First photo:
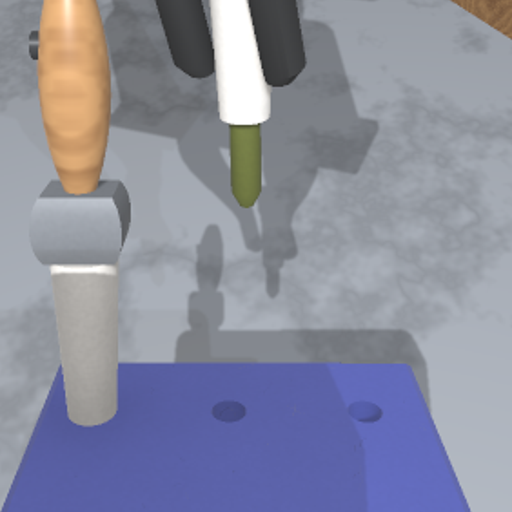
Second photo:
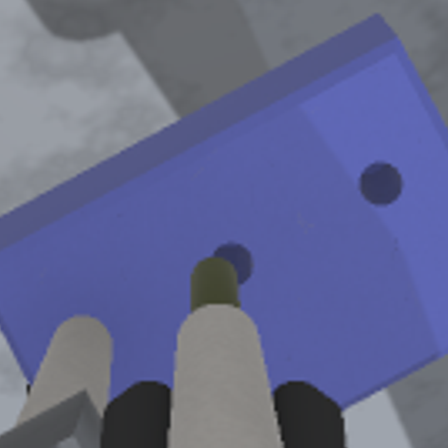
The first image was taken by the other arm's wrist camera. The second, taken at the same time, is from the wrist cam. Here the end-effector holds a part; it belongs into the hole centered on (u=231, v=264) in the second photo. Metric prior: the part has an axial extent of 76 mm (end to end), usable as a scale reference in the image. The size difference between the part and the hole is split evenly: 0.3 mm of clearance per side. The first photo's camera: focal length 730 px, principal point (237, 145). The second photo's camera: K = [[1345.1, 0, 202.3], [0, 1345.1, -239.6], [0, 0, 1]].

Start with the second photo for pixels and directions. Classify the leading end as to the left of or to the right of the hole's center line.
Left
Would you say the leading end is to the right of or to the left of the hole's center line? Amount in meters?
0.0020 m left
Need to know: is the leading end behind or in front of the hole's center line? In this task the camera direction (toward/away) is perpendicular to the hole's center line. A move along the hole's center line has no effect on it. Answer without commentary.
In front
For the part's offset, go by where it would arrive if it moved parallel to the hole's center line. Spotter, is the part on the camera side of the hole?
Yes
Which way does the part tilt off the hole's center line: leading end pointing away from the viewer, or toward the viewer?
Toward
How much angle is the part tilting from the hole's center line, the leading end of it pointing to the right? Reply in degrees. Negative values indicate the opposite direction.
-1.5
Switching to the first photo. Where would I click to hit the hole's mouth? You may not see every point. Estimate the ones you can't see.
(229, 411)
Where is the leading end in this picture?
(246, 204)
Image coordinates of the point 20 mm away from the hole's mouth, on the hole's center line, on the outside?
(229, 286)
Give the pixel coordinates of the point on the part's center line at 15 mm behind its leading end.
(244, 108)
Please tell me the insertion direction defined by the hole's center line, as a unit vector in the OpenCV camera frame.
[-0.01, 0.96, 0.27]
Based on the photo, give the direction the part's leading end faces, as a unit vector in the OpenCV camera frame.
[0.02, 0.92, 0.39]
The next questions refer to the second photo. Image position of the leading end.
(213, 268)
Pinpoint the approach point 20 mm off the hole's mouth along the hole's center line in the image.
(234, 330)
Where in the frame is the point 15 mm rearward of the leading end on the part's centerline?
(218, 349)
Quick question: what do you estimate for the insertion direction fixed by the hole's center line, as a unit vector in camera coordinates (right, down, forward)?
[0.01, 0.04, 1.00]
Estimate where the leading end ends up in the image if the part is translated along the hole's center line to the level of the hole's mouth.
(213, 185)
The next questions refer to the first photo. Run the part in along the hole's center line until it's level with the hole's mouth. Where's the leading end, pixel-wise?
(244, 375)
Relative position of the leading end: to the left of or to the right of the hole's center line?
Right
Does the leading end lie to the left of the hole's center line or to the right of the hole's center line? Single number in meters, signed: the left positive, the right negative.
-0.0023
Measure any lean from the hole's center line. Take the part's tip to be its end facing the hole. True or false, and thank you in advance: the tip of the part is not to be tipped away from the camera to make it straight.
True
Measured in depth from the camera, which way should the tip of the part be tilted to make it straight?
Toward the camera
